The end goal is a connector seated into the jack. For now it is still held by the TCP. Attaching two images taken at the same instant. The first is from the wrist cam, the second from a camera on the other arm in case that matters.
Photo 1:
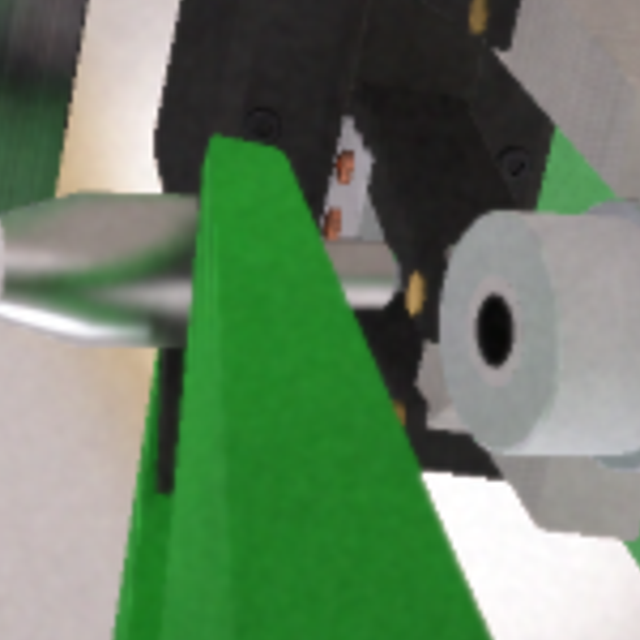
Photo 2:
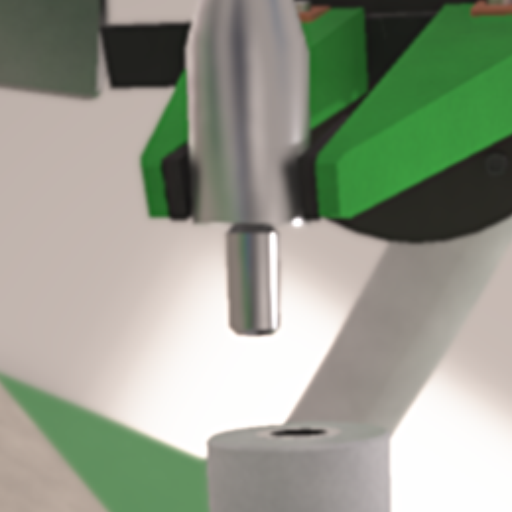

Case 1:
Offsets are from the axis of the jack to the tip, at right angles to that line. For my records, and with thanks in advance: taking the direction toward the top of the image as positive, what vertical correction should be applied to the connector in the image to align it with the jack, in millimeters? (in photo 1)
-4 mm
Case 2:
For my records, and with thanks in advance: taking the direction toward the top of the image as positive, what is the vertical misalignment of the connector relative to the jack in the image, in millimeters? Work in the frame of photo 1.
+4 mm
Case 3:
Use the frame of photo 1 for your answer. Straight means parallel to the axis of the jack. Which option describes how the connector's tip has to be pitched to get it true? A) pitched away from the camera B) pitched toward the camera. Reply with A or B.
A
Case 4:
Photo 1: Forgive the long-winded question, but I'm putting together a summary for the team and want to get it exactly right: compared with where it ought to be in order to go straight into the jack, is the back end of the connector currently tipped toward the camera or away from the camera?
Away
